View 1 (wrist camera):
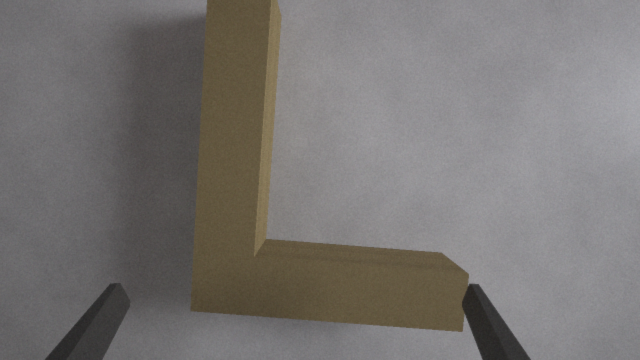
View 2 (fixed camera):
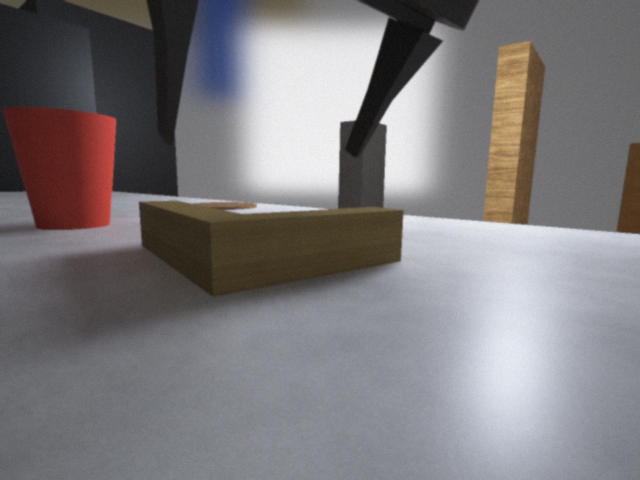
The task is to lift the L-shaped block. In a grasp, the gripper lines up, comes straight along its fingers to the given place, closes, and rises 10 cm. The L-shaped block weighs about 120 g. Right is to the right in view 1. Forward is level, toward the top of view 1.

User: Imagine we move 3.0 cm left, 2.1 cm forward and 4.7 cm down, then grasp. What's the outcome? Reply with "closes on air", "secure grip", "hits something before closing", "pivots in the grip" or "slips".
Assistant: secure grip

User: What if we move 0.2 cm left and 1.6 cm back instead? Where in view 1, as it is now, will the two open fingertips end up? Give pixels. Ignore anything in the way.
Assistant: (122, 346) and (458, 347)

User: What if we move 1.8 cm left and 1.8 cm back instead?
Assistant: (66, 351) and (402, 352)

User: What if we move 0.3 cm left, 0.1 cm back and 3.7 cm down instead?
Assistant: (173, 257) and (417, 257)

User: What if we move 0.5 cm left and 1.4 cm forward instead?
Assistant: (104, 245) and (448, 245)

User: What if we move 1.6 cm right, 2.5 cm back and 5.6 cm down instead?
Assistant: (234, 294) and (443, 295)

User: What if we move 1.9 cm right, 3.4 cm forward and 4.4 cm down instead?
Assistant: (231, 168) and (466, 169)

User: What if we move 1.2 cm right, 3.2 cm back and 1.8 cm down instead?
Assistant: (193, 358) and (471, 358)
